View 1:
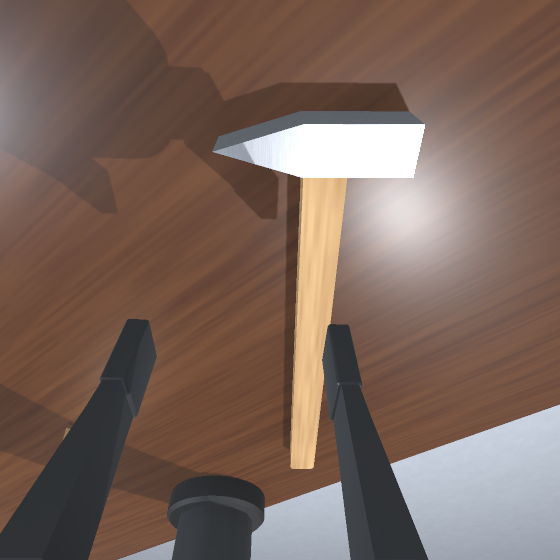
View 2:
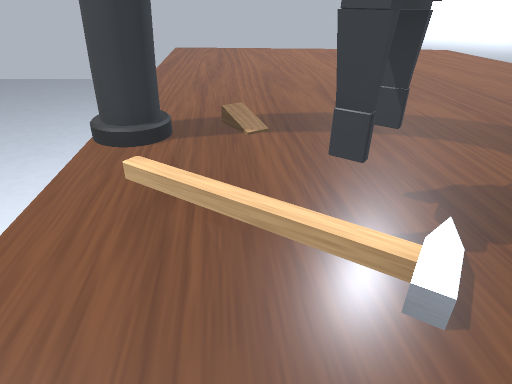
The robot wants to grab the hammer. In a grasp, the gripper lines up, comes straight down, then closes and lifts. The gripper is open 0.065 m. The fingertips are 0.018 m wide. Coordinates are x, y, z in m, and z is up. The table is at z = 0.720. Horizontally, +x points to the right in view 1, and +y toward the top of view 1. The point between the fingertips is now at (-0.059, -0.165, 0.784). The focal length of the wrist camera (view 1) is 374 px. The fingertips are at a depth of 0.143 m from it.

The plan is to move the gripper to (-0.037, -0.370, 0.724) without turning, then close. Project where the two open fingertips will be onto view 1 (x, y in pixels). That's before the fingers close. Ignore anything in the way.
(248, 460) and (326, 461)

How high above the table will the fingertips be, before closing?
0.004 m

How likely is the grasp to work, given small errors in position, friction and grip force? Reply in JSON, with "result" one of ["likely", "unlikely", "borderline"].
{"result": "unlikely"}

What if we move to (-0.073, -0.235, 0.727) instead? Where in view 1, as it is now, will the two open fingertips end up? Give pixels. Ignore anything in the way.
(178, 353) and (284, 356)

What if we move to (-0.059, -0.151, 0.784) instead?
(145, 311) and (327, 315)

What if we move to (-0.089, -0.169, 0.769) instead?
(92, 321) and (248, 325)

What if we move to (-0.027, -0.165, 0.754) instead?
(244, 289) and (389, 293)
